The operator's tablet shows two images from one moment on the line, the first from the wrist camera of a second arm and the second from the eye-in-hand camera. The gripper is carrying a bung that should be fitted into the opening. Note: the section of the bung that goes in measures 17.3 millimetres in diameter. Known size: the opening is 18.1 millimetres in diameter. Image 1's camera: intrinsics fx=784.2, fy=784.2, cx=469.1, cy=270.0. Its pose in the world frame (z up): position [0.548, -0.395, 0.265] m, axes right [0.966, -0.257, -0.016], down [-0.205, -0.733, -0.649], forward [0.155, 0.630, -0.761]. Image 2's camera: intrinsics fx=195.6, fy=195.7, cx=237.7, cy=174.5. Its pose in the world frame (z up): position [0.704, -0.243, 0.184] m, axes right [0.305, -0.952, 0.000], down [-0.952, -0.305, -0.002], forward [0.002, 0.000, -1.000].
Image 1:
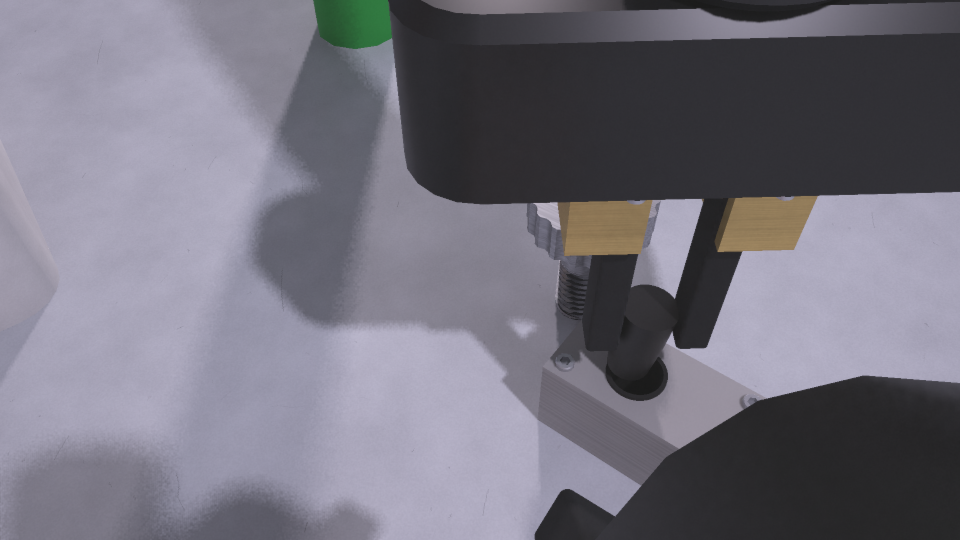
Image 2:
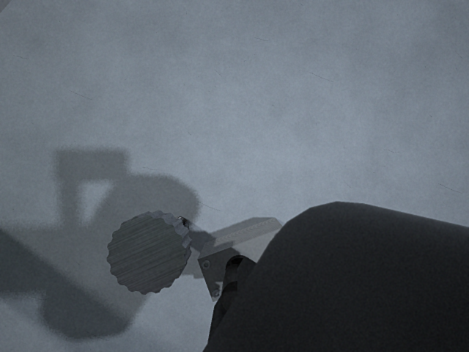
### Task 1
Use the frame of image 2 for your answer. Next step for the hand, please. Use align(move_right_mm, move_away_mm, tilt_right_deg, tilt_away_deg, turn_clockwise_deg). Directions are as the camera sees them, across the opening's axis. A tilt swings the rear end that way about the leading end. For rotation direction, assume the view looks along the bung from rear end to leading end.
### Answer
align(3.3, -1.7, -3, 4, 0)
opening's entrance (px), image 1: (636, 372)
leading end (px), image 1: (628, 362)
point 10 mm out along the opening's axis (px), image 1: (641, 355)
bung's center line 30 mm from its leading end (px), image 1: (649, 308)
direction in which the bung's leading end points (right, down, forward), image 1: [-0.07, 0.64, 0.76]
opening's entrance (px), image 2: (239, 269)
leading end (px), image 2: (235, 274)
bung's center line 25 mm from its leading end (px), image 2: (236, 292)
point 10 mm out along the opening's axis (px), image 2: (239, 276)
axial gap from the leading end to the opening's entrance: 3 mm
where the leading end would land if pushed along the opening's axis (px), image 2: (235, 271)
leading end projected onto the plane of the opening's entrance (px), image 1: (626, 367)
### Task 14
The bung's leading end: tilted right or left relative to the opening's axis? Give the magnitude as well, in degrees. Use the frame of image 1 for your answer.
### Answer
left, 5°
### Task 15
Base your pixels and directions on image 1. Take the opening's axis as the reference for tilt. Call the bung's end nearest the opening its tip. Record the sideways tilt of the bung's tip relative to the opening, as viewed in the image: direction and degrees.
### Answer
Left, 5°
